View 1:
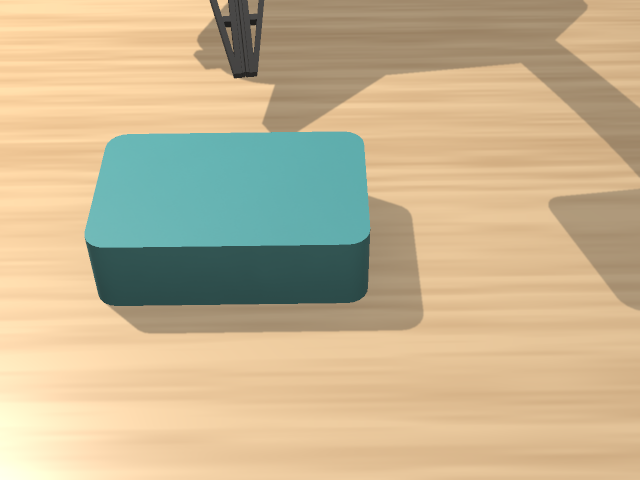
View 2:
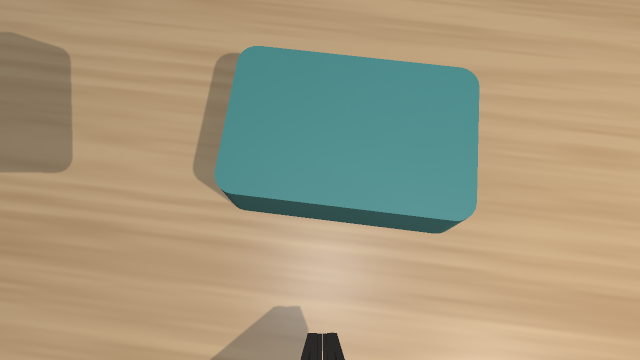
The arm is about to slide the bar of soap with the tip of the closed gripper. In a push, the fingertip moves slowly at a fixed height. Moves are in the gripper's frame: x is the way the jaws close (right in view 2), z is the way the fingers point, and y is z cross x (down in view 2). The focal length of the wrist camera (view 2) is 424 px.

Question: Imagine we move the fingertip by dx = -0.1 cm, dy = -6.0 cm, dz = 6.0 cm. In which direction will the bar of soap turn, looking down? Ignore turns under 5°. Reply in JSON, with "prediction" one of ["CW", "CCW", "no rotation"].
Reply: {"prediction": "CW"}

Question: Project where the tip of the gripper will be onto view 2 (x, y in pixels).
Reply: (316, 107)
